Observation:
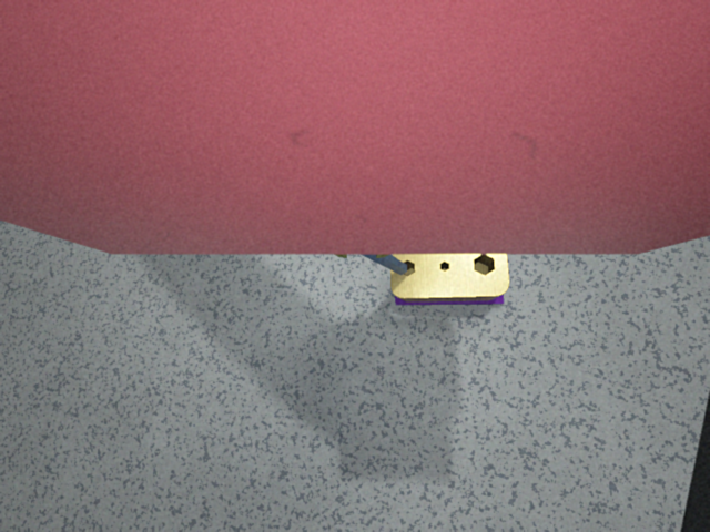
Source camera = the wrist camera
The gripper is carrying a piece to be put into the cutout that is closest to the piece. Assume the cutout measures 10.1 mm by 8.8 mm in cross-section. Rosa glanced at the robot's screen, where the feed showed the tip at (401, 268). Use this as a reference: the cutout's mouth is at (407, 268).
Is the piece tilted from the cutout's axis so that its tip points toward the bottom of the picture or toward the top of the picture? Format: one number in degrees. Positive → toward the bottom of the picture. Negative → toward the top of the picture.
-1

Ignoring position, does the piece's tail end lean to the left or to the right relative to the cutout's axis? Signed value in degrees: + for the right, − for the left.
-8

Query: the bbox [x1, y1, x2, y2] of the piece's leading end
[395, 262, 407, 275]

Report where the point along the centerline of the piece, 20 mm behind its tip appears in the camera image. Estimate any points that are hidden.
(392, 263)

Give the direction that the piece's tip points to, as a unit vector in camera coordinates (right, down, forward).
[0.39, 0.16, 0.91]

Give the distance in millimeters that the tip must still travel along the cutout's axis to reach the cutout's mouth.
Unclear when looking along the axis: about 0 to 13 mm. A side view would help.

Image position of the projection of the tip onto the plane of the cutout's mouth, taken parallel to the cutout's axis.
(402, 270)

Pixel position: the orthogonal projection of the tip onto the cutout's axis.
(406, 265)

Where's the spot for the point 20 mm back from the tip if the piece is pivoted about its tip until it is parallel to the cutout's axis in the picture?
(396, 262)
